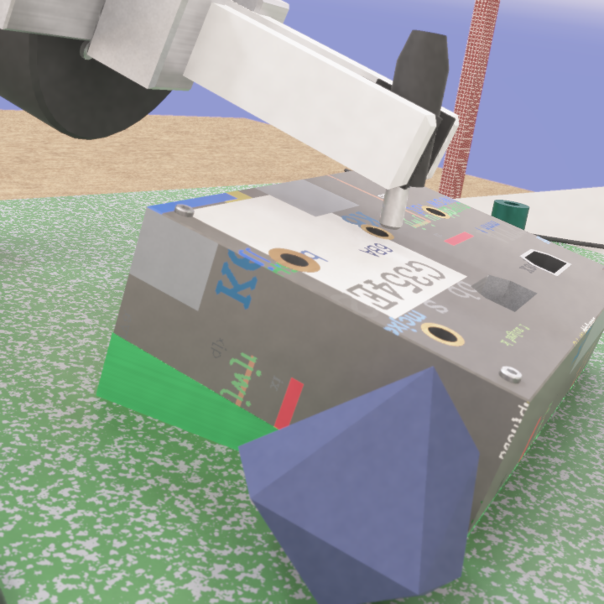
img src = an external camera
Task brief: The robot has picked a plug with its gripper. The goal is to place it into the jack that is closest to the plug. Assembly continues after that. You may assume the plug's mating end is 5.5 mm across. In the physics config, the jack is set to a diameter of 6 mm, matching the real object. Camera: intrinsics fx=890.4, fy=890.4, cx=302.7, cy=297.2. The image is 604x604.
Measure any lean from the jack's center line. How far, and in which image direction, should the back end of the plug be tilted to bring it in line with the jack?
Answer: 9° to the right
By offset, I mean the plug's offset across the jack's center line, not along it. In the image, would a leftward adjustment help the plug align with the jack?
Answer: Yes
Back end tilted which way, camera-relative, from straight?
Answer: Away from the camera.
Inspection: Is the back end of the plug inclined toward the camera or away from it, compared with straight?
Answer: The back end is inclined 5° away from the camera.
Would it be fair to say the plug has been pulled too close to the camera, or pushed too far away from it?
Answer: pulled
